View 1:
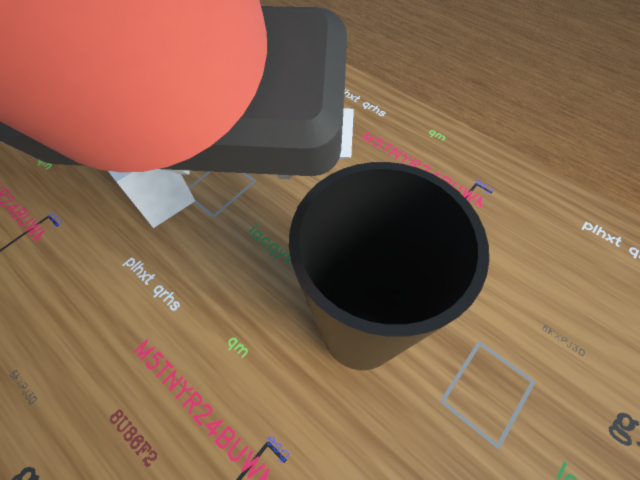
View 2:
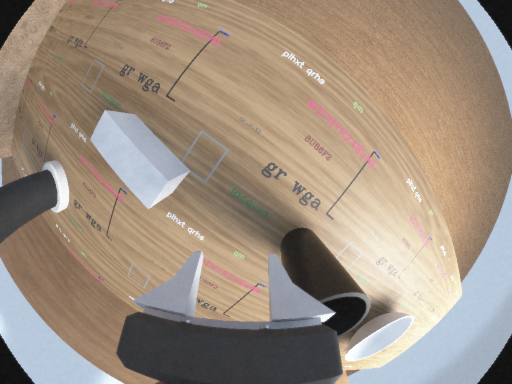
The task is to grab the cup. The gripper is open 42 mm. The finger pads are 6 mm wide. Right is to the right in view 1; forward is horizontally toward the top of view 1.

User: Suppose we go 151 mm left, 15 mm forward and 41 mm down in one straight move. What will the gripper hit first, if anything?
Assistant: Nothing
